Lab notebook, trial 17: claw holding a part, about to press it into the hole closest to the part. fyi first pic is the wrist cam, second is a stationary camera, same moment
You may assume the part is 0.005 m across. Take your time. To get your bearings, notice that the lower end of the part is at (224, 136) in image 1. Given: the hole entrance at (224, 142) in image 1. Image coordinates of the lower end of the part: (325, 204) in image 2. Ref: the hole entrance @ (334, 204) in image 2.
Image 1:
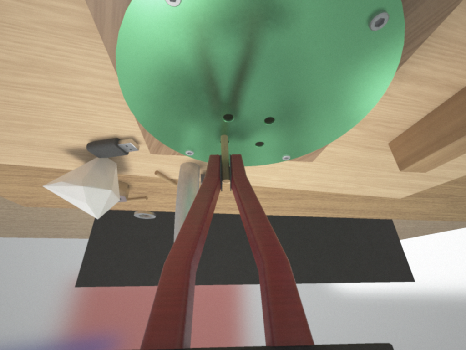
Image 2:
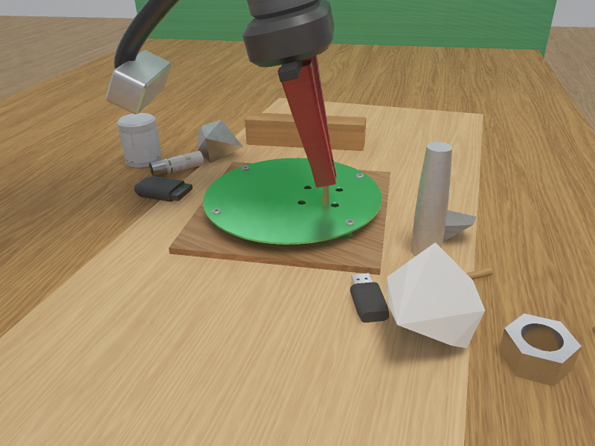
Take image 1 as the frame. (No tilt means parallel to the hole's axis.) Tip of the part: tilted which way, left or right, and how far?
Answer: 2° to the left
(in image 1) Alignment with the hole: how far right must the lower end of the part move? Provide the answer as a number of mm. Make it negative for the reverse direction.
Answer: 0
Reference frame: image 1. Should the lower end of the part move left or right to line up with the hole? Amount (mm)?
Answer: 0 mm
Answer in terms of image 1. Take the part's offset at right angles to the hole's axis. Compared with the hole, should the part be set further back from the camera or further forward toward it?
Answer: Further back
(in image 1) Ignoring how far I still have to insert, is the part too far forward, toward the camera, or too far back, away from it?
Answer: It's too far forward.
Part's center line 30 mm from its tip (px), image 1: (226, 175)
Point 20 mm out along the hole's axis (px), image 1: (224, 166)
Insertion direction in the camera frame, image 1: [-0.01, -0.89, 0.46]
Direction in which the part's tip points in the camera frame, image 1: [-0.05, -0.89, 0.46]
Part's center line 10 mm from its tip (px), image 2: (325, 192)
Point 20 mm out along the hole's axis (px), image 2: (335, 181)
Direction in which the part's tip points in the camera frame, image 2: [0.02, 0.88, 0.48]
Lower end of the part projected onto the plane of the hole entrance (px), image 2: (325, 204)
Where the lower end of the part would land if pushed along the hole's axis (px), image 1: (224, 136)
